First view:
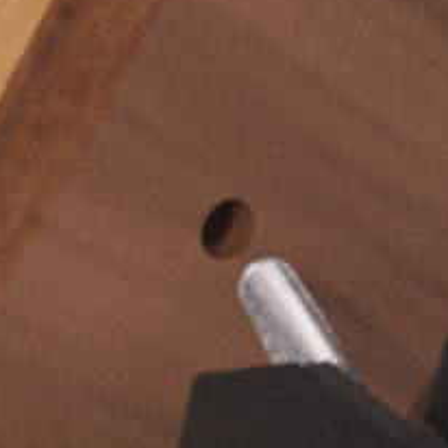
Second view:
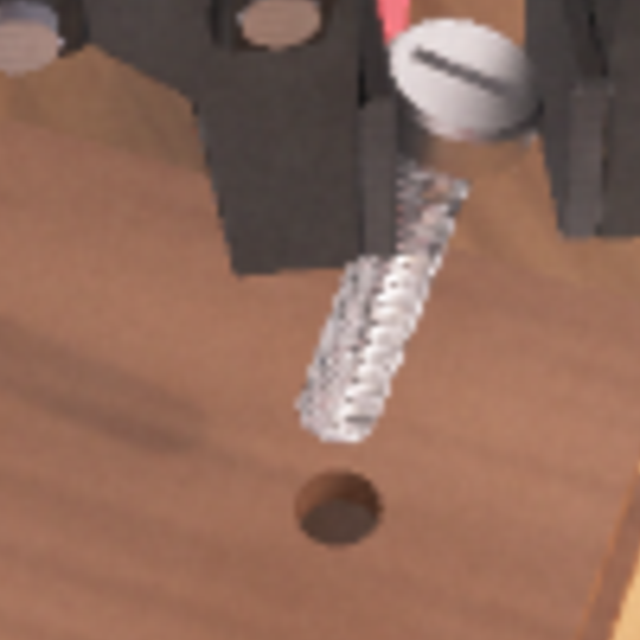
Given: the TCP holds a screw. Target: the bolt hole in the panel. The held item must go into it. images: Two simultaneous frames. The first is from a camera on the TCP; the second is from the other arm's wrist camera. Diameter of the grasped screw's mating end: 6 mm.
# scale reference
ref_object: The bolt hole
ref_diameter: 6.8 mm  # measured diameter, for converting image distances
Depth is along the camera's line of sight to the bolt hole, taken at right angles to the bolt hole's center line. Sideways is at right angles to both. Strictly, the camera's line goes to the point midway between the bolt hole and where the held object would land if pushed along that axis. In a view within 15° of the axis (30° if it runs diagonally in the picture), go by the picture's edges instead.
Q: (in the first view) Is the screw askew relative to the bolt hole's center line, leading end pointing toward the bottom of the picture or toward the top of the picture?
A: Up
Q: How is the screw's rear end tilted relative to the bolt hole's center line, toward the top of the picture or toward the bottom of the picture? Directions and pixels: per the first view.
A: Down
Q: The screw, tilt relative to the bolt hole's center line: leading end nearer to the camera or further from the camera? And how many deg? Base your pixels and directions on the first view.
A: Further, 10 deg
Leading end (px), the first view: (266, 284)
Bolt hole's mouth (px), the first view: (228, 229)
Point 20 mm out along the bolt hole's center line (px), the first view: (334, 300)
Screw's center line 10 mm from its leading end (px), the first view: (294, 333)
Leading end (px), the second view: (335, 415)
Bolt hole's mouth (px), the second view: (338, 508)
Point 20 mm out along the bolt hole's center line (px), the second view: (336, 362)
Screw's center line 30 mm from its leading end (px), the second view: (440, 141)
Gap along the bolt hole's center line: 0.0089 m
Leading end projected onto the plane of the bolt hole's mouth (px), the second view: (336, 478)
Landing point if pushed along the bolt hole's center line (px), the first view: (223, 253)
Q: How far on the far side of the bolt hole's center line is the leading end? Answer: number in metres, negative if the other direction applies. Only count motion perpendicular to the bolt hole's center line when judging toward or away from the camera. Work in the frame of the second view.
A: 0.0027
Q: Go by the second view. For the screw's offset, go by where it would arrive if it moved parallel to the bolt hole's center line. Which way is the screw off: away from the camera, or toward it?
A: away
